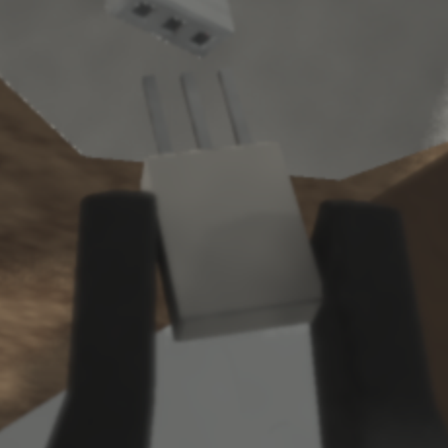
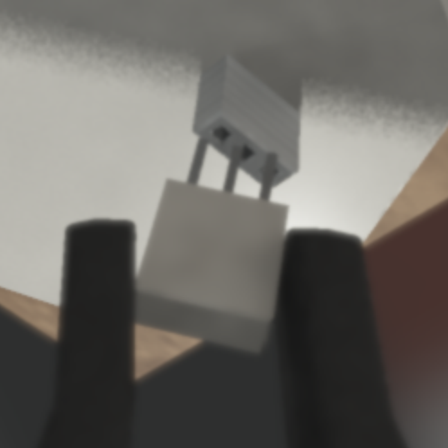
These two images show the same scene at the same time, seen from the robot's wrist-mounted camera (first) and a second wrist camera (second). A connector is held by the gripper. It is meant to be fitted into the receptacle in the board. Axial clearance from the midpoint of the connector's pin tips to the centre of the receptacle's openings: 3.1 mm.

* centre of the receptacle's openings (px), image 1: (172, 26)
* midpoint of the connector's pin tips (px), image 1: (186, 75)
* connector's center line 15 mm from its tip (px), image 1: (224, 222)
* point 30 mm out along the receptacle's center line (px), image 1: (225, 336)
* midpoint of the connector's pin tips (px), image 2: (237, 149)
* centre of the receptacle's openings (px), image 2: (245, 154)
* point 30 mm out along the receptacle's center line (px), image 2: (224, 395)
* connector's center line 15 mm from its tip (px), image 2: (214, 250)
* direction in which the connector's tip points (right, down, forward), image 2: [0.23, -0.56, 0.80]
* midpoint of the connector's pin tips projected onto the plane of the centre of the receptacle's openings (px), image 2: (239, 129)
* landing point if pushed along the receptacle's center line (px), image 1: (181, 48)
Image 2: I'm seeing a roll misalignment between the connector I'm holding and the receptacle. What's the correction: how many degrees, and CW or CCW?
36° CW
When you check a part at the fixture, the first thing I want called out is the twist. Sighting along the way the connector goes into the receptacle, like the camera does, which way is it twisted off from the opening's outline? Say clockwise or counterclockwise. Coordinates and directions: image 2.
counterclockwise
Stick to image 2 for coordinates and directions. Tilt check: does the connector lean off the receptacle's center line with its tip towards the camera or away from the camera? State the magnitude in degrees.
4 degrees away
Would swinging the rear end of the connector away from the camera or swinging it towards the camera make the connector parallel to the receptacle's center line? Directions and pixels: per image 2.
away
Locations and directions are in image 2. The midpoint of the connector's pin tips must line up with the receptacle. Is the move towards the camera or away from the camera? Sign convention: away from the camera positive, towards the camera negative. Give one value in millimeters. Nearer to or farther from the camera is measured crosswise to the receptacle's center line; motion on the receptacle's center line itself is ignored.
3.2
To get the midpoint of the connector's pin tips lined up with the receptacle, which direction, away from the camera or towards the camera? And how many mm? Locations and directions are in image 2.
3.2 mm away
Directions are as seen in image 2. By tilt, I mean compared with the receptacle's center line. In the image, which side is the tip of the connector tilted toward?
Right
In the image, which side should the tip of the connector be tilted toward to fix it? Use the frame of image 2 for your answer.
Left
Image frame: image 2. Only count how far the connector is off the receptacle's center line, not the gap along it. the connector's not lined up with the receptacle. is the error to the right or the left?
to the left
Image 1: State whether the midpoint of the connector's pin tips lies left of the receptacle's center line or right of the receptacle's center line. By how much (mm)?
0.5 mm right
